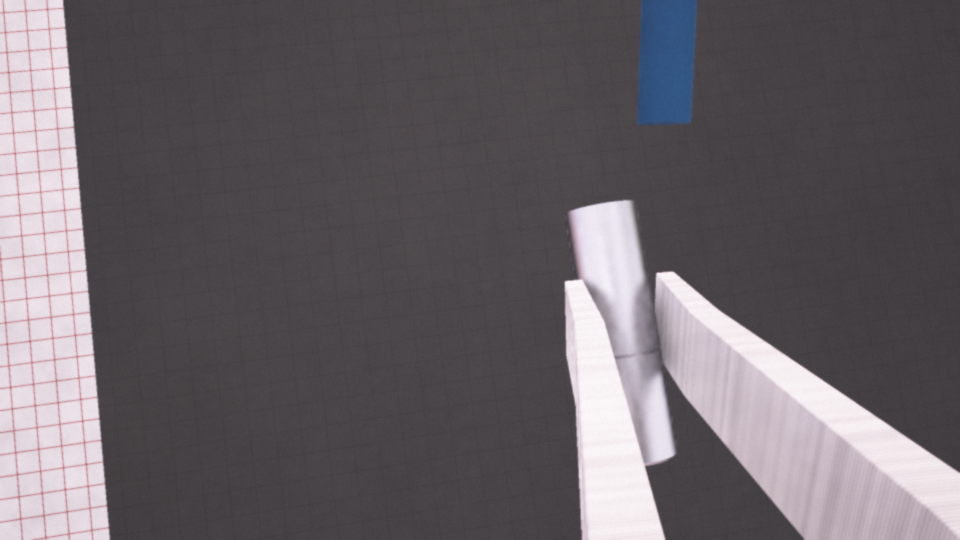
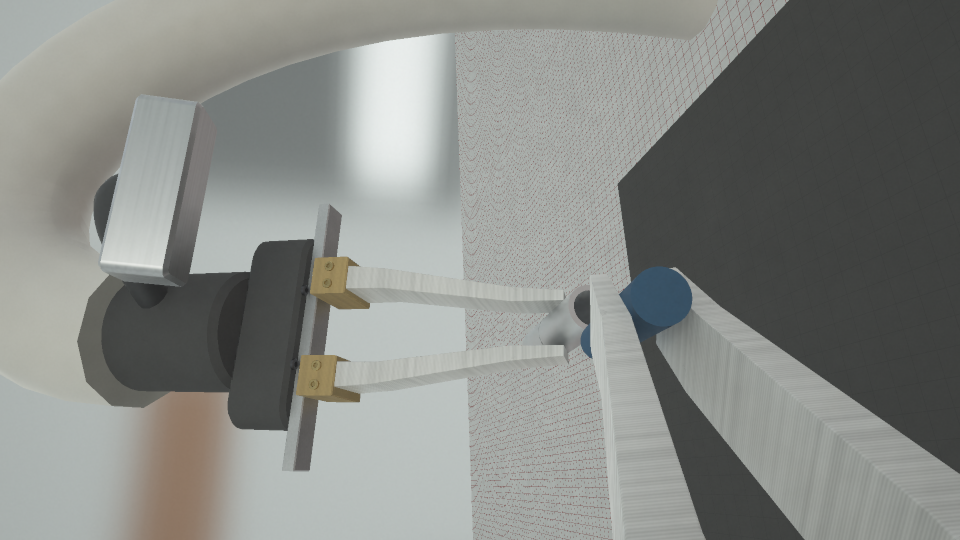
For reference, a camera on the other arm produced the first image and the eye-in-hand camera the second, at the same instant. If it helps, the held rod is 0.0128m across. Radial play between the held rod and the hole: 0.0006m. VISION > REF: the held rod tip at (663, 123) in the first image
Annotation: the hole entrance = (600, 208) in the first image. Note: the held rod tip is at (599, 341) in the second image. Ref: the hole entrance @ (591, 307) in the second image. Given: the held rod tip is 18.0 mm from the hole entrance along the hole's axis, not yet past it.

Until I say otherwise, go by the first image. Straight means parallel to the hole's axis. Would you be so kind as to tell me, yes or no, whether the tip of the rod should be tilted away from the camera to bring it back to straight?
No
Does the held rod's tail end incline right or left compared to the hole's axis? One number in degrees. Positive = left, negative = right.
-11
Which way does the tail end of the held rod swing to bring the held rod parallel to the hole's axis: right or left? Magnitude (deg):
11° left
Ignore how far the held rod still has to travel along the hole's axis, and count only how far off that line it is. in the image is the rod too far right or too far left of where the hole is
too far right
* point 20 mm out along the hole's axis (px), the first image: (587, 132)
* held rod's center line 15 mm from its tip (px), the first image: (666, 60)
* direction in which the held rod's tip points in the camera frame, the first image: [0.01, 0.98, 0.18]
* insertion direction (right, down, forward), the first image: [0.15, 0.99, -0.05]
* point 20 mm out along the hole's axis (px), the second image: (613, 290)
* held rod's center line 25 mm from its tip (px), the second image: (614, 330)
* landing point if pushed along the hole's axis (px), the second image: (580, 353)
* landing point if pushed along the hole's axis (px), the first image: (675, 194)
